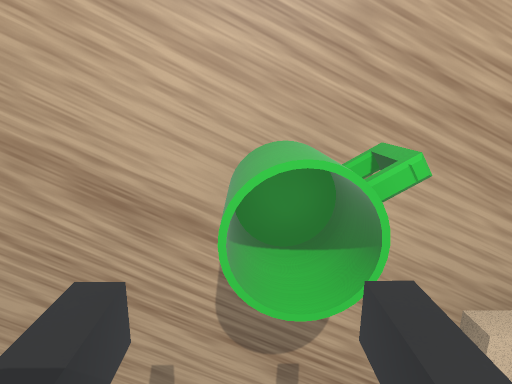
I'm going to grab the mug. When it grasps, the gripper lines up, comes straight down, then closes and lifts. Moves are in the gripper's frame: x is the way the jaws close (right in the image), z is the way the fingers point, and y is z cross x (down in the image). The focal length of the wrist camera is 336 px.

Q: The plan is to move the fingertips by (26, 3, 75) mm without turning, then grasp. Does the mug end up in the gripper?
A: No

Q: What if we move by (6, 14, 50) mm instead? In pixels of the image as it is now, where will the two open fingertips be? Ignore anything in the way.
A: (188, 270) and (333, 269)

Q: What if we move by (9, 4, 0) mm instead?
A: (164, 327) and (393, 325)
